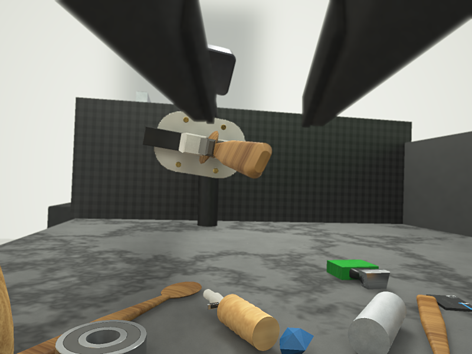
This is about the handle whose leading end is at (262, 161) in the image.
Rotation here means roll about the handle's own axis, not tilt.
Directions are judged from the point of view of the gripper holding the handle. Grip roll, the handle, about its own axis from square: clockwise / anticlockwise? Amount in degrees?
16 degrees anticlockwise

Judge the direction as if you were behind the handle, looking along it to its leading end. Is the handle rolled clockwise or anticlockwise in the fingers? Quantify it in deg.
16 degrees anticlockwise

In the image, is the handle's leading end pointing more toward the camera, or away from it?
toward

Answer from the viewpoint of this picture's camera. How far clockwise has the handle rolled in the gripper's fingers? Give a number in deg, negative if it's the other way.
16
